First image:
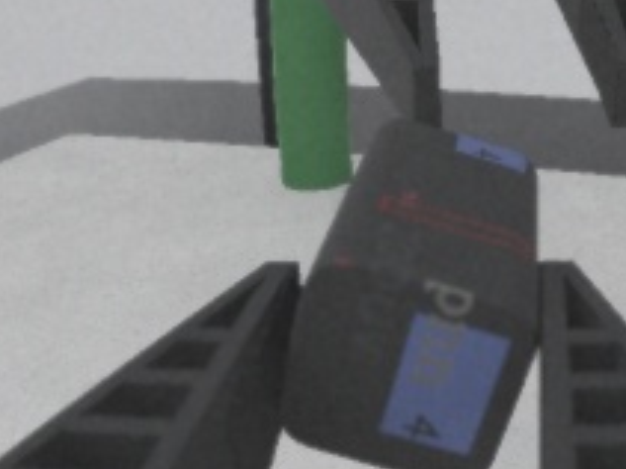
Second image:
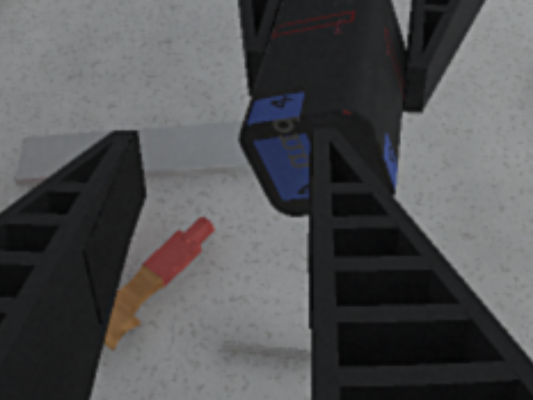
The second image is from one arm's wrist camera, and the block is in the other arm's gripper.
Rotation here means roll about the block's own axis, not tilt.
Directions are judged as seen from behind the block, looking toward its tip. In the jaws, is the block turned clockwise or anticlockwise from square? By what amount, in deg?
Clockwise, 19°
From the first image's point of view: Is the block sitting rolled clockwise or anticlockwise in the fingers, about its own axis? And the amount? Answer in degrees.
Clockwise, 19°
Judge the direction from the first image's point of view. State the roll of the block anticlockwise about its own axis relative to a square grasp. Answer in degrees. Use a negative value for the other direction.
-19
